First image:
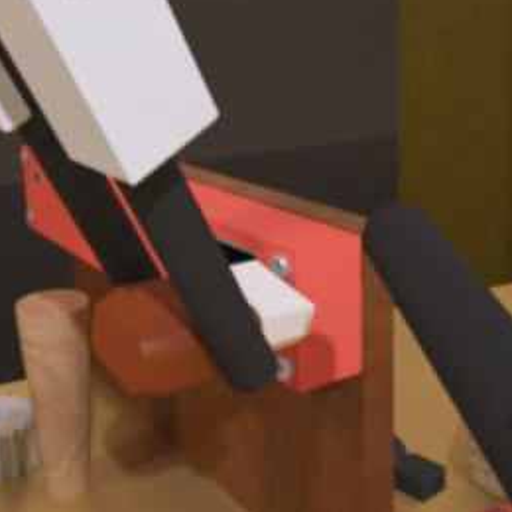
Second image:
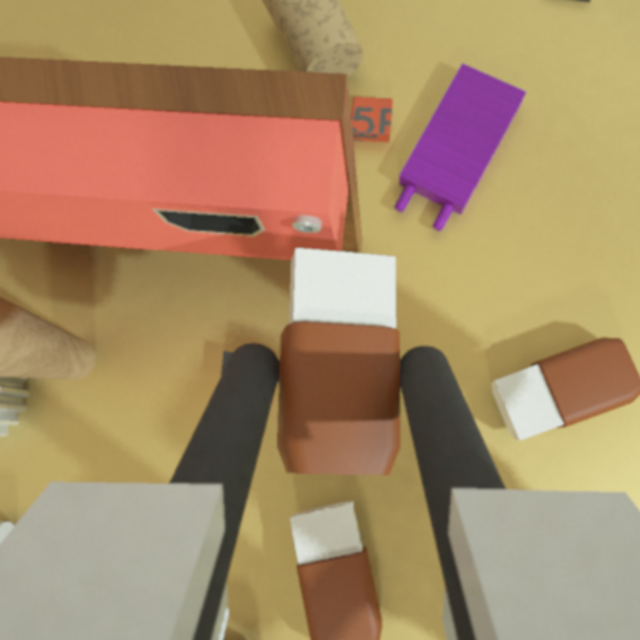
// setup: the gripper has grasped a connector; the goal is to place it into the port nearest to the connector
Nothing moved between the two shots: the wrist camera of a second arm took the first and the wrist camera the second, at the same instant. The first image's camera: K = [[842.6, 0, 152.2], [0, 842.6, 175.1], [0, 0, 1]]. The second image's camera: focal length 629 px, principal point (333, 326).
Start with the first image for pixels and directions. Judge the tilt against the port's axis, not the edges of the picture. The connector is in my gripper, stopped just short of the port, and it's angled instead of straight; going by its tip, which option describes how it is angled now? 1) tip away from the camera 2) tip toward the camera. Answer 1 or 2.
1
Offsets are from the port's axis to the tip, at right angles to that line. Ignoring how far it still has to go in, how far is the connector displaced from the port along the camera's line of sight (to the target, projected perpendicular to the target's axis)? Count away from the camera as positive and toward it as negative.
-30.2 mm
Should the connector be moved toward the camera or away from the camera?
away from the camera
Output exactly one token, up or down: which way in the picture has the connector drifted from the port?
down
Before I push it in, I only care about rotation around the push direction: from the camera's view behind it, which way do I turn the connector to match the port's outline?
Counterclockwise
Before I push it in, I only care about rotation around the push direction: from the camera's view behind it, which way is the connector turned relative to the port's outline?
Clockwise
